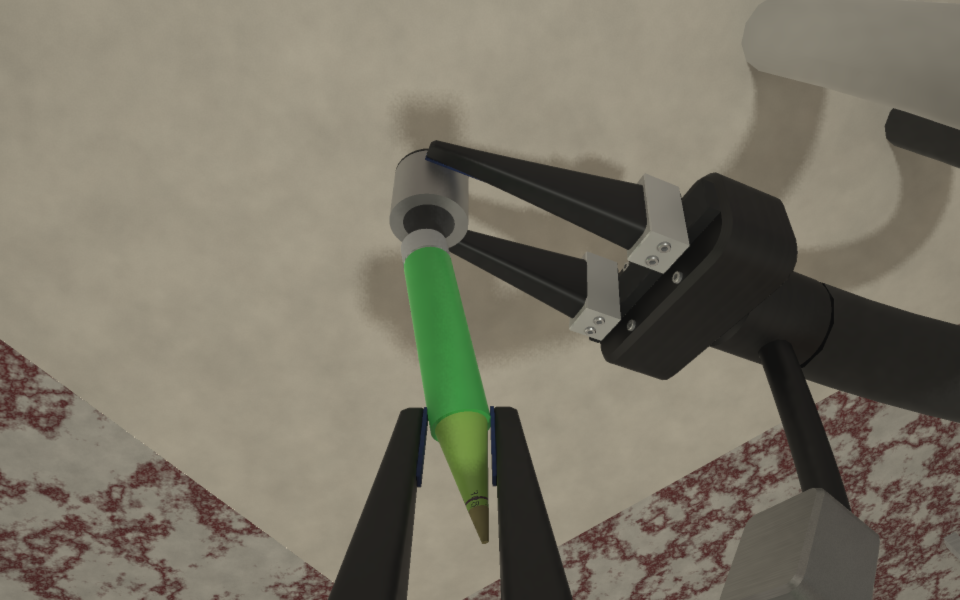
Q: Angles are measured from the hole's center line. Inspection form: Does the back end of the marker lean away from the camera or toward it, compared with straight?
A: The back end leans 7.4° toward the camera.

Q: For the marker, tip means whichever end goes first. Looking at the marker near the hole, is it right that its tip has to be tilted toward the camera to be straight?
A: Yes

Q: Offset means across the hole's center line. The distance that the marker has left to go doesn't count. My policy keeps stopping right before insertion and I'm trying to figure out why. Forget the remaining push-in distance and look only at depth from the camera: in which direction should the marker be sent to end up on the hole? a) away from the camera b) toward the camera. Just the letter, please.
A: b

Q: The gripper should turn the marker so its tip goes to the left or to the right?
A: So the tip goes to the right.

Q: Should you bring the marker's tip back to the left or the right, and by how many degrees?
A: The right, 9.9°

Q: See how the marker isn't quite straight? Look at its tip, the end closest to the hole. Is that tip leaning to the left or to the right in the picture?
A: Left

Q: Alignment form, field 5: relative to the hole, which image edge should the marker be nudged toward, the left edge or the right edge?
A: Right edge
